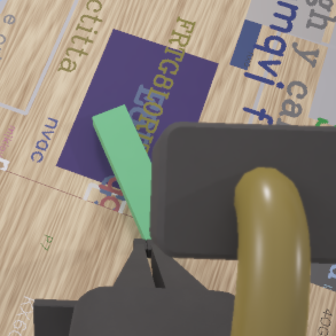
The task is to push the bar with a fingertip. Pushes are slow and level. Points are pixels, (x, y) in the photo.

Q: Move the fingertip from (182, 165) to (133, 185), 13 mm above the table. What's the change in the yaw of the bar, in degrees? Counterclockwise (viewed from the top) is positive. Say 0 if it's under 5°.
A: -27
